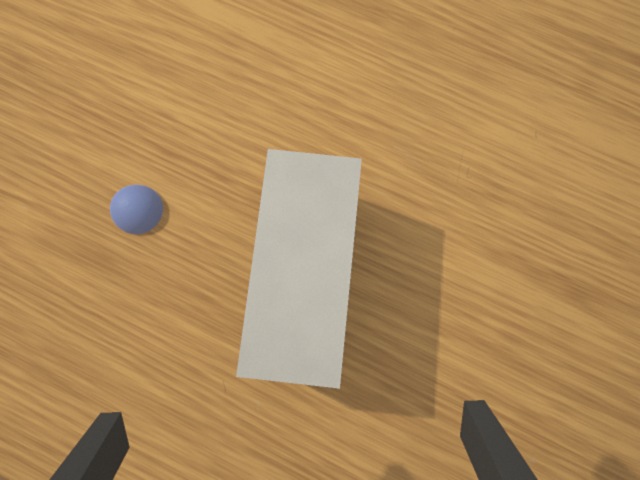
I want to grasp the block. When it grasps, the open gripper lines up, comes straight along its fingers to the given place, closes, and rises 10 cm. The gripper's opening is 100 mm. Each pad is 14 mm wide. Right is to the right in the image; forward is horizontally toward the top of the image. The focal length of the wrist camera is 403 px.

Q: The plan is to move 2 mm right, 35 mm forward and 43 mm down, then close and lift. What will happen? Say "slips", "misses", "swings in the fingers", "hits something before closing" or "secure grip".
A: misses

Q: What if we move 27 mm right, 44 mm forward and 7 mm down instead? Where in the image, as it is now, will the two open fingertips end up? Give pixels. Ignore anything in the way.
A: (226, 282) and (526, 273)

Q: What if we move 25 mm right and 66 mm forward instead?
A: (219, 212) and (524, 204)

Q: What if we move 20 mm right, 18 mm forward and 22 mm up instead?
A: (168, 380) and (567, 368)
